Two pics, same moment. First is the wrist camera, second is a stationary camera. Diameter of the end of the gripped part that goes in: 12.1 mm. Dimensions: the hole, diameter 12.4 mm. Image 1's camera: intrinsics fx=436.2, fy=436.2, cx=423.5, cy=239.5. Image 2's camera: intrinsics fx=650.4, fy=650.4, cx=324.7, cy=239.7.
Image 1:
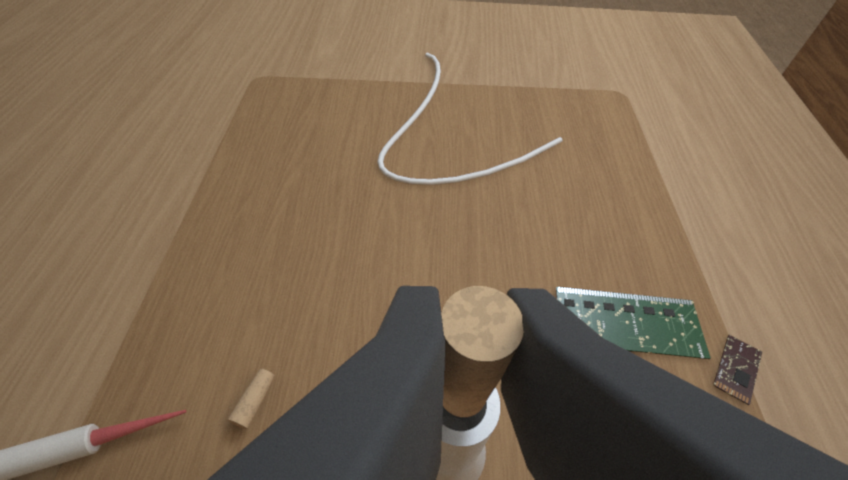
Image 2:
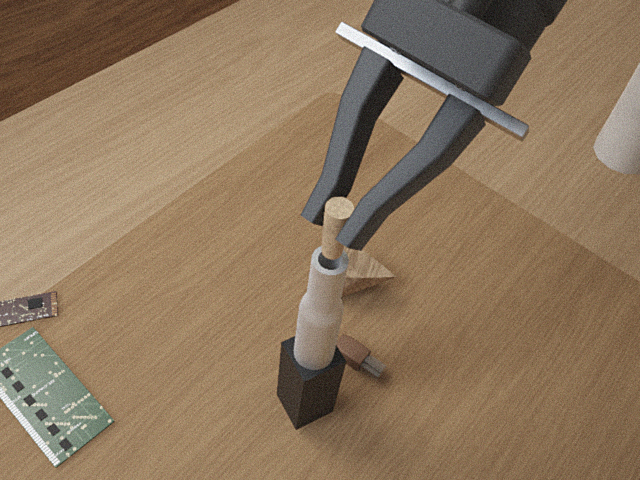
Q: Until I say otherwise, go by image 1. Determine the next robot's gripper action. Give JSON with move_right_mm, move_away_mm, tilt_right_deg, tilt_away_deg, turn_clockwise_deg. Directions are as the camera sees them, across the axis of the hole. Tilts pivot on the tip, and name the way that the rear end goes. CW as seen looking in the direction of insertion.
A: {"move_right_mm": 0.0, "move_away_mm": 0.1, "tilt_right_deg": 0, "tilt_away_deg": 0, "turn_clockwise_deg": 0}
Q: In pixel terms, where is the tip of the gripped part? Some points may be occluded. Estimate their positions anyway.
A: [462, 392]
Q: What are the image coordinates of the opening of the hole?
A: [459, 402]
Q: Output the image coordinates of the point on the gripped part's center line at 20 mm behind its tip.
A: [473, 354]
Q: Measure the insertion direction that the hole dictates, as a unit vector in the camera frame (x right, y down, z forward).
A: [-0.02, 0.61, 0.79]
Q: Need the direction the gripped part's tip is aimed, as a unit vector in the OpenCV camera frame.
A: [-0.02, 0.61, 0.79]
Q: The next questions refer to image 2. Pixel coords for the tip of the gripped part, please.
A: [332, 250]
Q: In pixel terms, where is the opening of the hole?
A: [330, 259]
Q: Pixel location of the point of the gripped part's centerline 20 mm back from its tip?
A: [336, 225]
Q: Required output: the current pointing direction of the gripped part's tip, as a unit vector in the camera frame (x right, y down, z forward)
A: [-0.10, 0.60, 0.79]
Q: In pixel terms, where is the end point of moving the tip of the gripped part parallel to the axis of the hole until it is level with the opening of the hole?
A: [330, 259]
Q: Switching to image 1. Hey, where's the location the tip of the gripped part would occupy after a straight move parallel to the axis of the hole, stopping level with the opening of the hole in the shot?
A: [459, 402]
